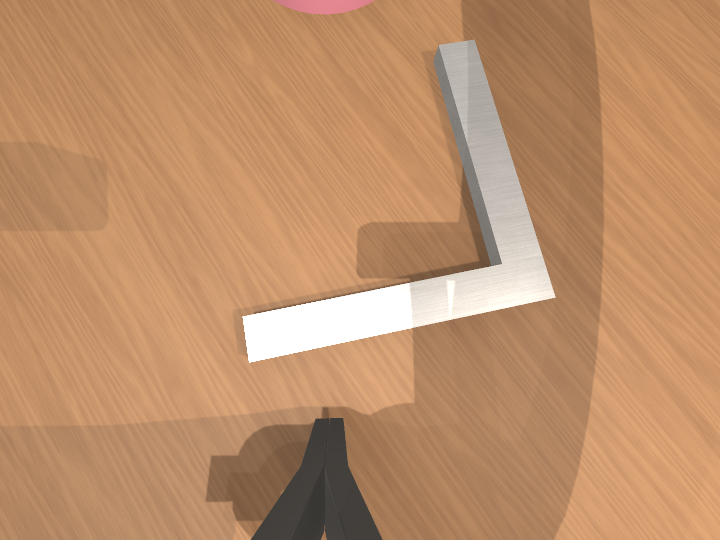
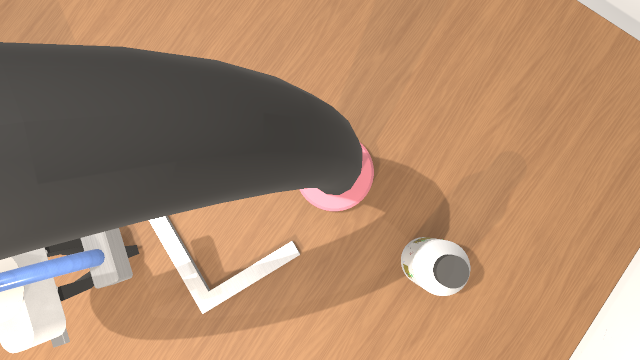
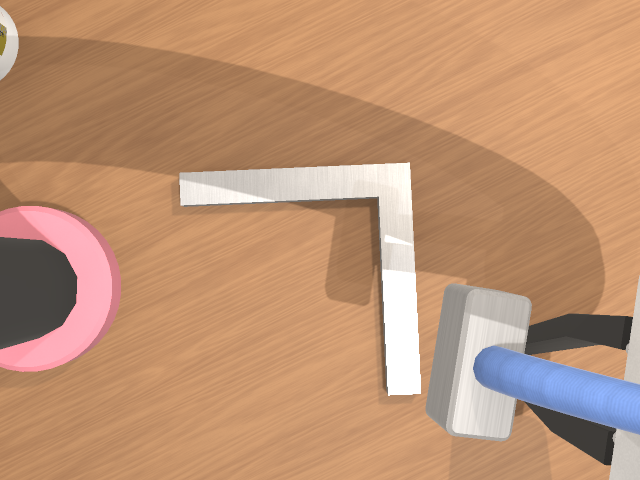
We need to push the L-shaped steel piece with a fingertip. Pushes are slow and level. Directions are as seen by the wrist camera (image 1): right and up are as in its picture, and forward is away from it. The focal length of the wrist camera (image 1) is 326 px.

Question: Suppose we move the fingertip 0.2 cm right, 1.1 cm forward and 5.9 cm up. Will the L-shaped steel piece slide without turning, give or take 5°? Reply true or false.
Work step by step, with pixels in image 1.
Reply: The push goes from (329, 446) to (336, 292).
In image 1, it goes mostly up.
The center of mass is at (440, 230).
The push's line passes left of the center of mass.
Pushing up, left of the center of mass, turns it clockwise.
Answer: false

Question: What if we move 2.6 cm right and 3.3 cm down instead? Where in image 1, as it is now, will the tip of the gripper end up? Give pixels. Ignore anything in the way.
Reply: (395, 530)
